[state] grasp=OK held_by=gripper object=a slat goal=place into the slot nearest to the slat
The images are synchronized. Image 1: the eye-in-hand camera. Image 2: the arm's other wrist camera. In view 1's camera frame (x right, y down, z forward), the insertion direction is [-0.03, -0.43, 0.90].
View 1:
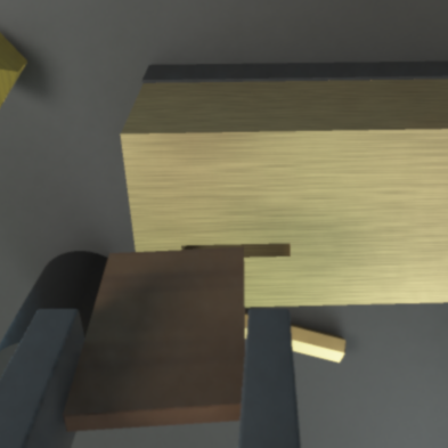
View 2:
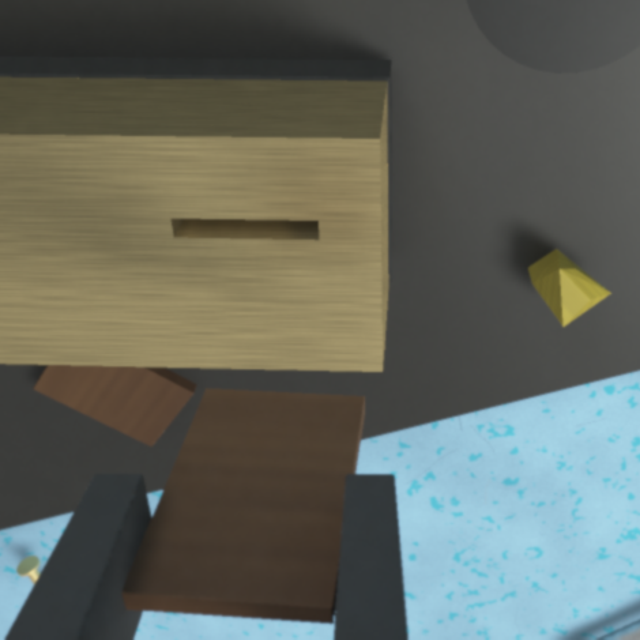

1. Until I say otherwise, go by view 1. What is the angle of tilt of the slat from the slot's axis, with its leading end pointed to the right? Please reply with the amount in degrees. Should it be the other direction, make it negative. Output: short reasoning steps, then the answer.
Leading end at (177, 256)
30 mm back along its center line: (161, 374)
If it were straight, that would be at (154, 374)
The difference has a component of 7.4 px to the right
At about 6.18 px/mm, that's 7.4 / 6.18 = 1.2 mm
Its rear end leans asin(1.2 / 30) = 2° that way, so its leading end points to the left
=> -2
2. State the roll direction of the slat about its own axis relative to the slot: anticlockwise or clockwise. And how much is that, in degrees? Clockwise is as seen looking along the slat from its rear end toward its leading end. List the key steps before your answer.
Across its leading end, its midline runs from (110, 259) to (243, 253)
Matched to the slot, that would run from (110, 259) to (243, 253)
So it's rolled about 0°
=> 0 deg
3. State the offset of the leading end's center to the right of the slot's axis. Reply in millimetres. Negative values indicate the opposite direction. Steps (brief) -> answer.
Leading end at (177, 256), slot at (236, 251)
Gap along the axis ≈ 25.4 mm
Pushed straight in, it lands at (191, 189)
Its miss has a component of 52.4 px to the left
Scale that way ≈ 4.03 px/mm
Offset = 52.4 / 4.03 = 13.0 mm
=> -13.0
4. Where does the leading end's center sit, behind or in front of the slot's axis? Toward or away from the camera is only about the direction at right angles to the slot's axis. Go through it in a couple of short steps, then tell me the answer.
View 1: leading end at (177, 256), slot at (236, 251)
View 2: leading end at (285, 399), slot at (245, 229)
Let g be the gap along the axis, d the offset away from view 1's camera, and s the offset to the right in view 1
s ≈ -13.0 mm
In view 1 it looks 1.8 mm out along the axis: 0.62 g + 0.78 d + 0.05 s = 1.8
In view 2 it looks 24.6 mm out along the axis: 0.54 g - 0.81 d + 0.22 s = 24.6
Solving: g = 25.3 mm, d = -17.0 mm
=> in front
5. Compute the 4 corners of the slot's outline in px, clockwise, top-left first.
(181, 245), (290, 243), (290, 256), (182, 258)
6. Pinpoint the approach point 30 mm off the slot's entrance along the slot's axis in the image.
(230, 340)
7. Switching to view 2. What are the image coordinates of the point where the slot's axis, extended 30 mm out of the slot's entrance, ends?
(205, 328)
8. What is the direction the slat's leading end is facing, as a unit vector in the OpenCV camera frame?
[0.07, -0.51, 0.86]
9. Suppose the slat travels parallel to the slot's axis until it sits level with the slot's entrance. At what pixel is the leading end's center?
(305, 310)
